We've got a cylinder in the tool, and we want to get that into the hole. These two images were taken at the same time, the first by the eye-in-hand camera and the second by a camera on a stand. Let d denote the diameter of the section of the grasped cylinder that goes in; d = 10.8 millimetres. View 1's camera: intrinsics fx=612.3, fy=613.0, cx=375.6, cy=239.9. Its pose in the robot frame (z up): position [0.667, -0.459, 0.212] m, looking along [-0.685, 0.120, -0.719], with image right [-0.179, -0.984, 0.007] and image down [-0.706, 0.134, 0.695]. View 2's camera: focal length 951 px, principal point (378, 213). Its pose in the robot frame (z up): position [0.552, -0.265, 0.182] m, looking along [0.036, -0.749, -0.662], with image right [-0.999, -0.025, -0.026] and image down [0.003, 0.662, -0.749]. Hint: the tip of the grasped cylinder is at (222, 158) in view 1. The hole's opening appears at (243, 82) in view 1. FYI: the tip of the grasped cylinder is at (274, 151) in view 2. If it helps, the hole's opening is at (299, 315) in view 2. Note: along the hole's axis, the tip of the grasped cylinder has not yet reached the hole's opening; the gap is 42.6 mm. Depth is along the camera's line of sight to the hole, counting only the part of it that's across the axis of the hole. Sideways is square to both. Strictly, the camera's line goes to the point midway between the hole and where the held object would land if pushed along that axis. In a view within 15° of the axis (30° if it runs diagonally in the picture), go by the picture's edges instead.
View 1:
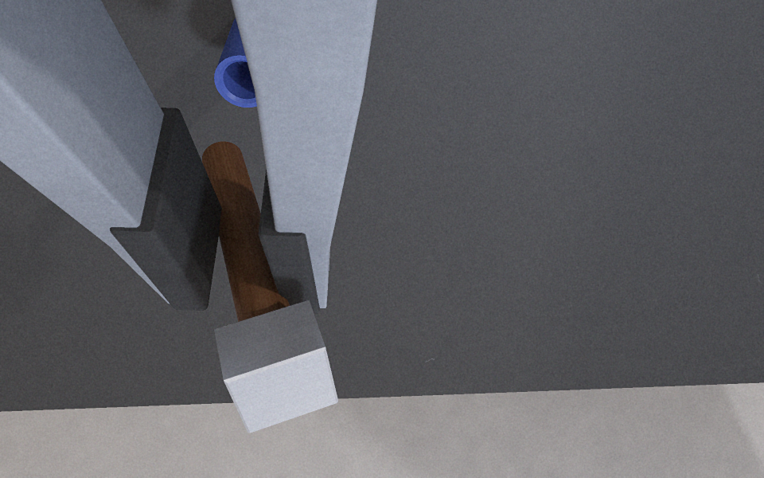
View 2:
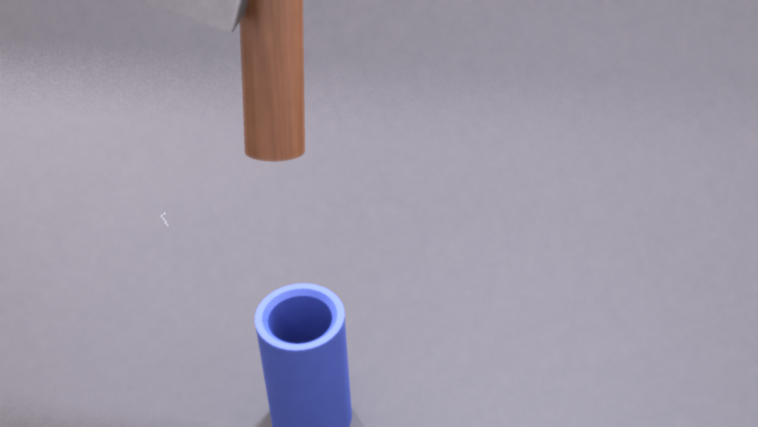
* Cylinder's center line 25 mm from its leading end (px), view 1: (237, 215)

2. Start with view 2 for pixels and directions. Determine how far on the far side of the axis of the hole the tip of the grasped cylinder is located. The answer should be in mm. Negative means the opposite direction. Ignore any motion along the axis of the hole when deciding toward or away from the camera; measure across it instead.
+1.1

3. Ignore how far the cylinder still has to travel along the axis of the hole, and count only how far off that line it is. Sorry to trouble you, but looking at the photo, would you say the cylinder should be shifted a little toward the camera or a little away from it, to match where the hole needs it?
toward
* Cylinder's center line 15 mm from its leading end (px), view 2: (272, 69)
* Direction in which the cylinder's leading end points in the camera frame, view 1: [-0.32, -0.64, 0.70]
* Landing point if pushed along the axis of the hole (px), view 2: (295, 312)
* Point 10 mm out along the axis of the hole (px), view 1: (239, 98)
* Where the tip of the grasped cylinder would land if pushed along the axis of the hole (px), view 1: (245, 79)
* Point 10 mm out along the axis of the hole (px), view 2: (295, 282)

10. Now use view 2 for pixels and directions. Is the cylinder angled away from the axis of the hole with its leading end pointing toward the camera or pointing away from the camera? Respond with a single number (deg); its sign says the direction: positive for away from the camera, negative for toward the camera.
-18

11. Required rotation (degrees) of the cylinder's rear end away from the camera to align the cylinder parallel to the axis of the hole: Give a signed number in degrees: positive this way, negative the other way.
-18

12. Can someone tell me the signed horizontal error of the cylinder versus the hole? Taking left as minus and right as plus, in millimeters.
-0.9 mm

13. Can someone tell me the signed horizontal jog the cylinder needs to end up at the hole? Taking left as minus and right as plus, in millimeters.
+0.9 mm

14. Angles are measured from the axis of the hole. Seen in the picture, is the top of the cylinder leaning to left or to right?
right

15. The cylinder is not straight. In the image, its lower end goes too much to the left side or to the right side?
left

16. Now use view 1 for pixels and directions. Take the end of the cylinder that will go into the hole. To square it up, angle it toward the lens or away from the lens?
Toward the lens

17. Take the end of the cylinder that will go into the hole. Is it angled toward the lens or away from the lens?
Away from the lens
